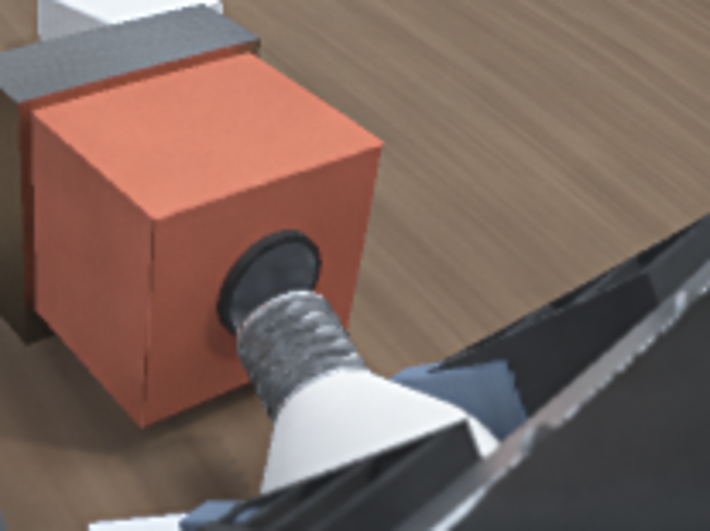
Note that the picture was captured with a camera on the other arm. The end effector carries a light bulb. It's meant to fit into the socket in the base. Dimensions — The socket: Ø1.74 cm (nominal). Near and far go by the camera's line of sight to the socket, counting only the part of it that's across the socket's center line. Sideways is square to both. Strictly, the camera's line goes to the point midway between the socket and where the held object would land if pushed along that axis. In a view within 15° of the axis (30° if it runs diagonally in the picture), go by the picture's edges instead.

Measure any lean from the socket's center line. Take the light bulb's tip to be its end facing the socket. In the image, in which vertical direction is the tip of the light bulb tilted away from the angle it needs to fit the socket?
Up

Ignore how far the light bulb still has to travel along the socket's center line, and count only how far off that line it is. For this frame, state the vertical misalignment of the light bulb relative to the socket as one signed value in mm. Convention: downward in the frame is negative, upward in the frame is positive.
-3.6 mm

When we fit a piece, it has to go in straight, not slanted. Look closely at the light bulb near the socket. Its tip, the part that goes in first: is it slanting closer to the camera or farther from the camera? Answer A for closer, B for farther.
B

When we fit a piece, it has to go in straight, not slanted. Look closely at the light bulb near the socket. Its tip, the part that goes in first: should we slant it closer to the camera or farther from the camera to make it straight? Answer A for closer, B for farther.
A

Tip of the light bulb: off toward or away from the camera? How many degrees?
Away, 3°

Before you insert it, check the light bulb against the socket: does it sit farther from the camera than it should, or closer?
Closer

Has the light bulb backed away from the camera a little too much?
No
